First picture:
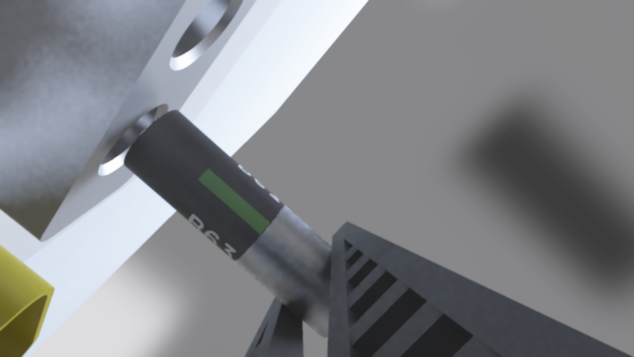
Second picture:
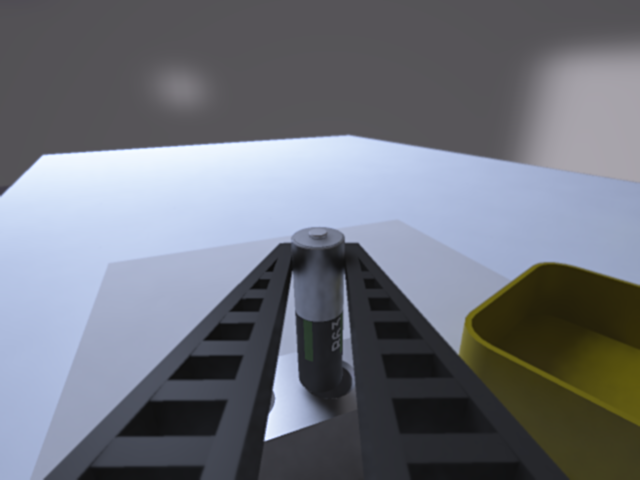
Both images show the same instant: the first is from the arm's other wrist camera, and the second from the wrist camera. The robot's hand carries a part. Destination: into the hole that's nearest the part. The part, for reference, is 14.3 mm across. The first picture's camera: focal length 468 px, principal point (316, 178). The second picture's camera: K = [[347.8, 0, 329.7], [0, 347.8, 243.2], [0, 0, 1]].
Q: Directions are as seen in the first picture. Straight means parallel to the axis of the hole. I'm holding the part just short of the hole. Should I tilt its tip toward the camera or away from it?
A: Toward the camera.
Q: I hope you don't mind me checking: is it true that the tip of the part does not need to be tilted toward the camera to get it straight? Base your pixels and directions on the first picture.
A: No
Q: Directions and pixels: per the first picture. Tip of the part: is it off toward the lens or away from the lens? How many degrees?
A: Away from the lens, 2°
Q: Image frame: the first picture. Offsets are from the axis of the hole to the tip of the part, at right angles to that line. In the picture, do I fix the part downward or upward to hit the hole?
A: Fix it downward in the picture.
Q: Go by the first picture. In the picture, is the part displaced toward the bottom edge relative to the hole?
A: No
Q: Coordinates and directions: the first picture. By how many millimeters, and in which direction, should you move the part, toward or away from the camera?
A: 2.4 mm away from the camera
